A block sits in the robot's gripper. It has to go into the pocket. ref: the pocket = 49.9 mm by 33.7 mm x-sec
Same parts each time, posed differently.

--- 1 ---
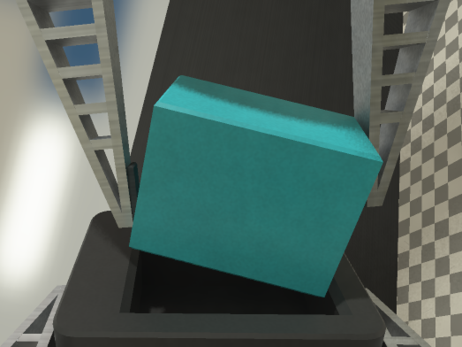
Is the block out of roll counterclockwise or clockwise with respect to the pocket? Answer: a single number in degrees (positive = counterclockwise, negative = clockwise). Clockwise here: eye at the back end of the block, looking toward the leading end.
-8

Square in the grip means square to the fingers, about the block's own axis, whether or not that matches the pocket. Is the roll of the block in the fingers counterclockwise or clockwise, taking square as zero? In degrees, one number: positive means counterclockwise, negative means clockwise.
-9
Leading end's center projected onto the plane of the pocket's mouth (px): (228, 258)
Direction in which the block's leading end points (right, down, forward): [-0.20, 0.86, 0.46]
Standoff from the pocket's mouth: 5.4 mm

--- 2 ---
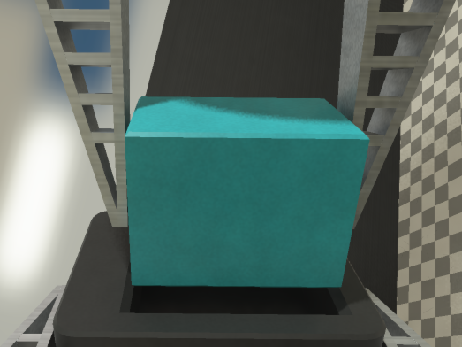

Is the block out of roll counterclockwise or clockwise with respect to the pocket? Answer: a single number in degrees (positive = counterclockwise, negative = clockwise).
0

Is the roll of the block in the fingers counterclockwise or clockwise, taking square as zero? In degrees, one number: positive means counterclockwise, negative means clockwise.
0
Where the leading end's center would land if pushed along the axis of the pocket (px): (229, 268)
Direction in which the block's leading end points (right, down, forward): [-0.01, 0.89, 0.45]
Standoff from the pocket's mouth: 5.1 mm

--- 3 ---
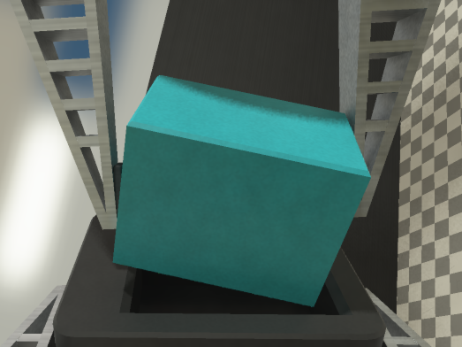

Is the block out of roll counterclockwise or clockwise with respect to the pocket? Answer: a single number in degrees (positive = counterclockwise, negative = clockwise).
-7

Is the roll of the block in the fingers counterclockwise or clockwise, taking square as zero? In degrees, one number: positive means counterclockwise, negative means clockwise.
-9
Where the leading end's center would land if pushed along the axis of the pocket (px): (216, 264)
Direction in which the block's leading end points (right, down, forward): [-0.16, 0.82, 0.56]
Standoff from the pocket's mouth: 5.7 mm

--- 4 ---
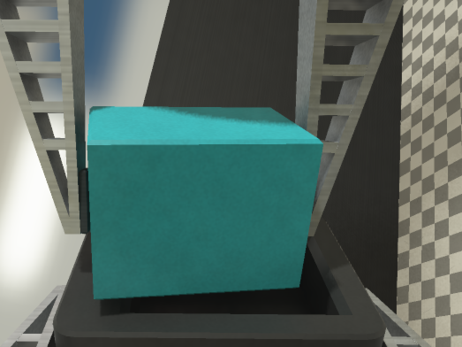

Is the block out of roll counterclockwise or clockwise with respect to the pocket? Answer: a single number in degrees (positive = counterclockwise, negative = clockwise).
9

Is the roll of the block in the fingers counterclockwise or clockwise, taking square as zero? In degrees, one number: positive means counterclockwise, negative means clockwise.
9
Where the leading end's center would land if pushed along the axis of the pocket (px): (187, 270)
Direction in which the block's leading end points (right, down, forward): [-0.04, 0.91, 0.41]
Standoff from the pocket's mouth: 3.0 mm

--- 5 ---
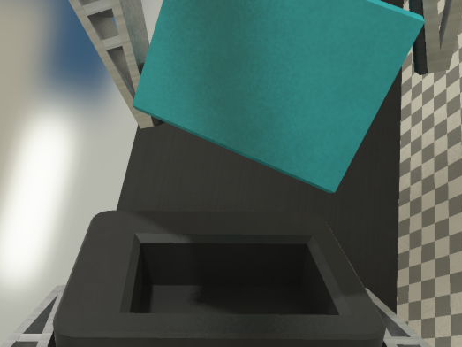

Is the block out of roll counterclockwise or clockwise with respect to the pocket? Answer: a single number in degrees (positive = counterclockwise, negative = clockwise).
-18

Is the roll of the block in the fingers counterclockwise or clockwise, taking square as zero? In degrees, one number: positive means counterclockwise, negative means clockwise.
4
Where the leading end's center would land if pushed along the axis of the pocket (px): (233, 253)
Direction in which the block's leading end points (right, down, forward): [-0.33, 0.85, 0.41]
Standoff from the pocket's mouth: 33.8 mm
